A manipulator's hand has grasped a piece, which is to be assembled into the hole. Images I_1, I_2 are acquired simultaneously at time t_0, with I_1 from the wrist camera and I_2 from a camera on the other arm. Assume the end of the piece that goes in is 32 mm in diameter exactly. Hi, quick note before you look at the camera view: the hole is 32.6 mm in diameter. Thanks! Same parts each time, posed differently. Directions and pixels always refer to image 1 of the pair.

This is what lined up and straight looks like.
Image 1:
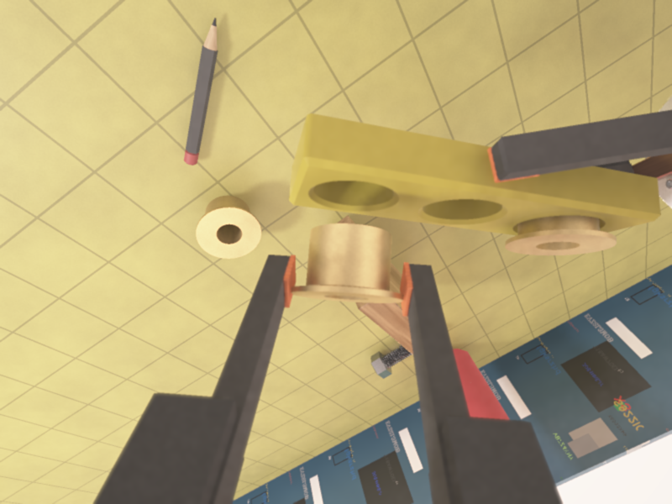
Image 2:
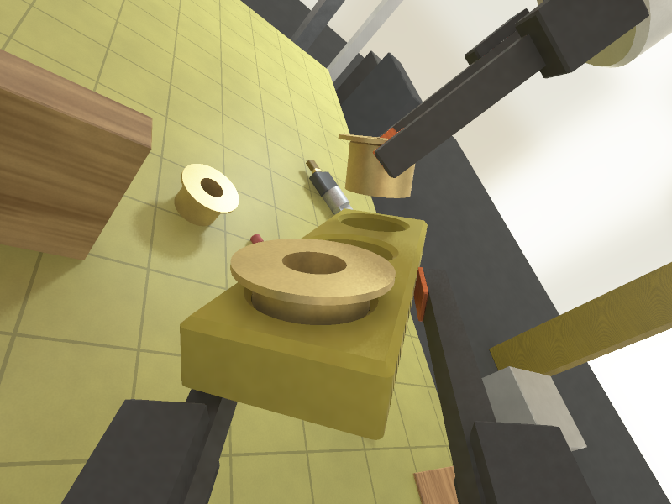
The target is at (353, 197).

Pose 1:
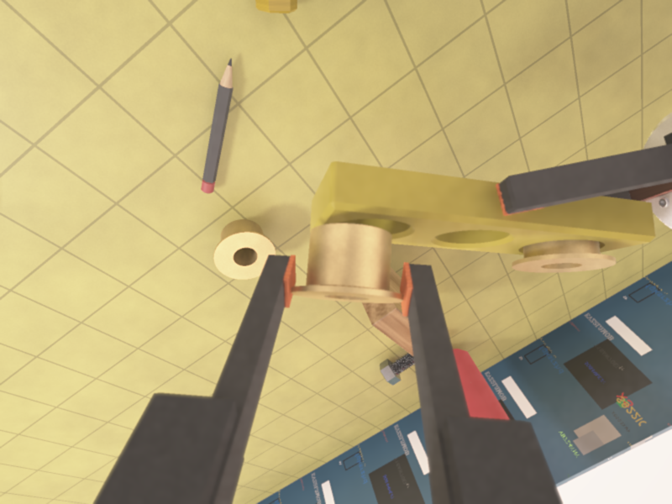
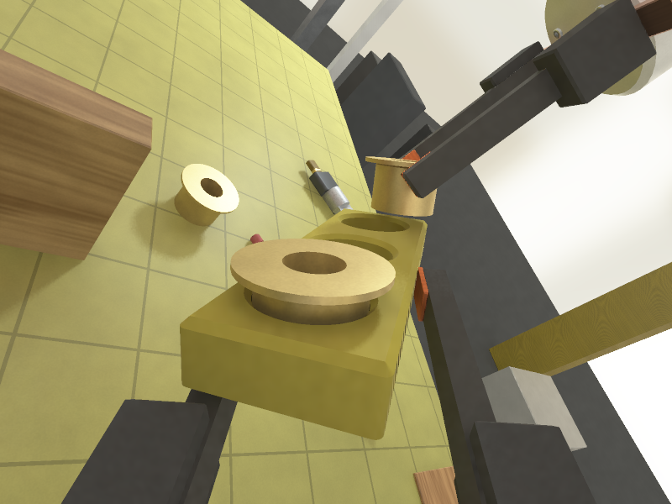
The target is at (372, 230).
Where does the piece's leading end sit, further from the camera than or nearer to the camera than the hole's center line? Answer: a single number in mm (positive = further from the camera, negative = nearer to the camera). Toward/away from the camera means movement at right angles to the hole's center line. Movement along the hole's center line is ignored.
-15
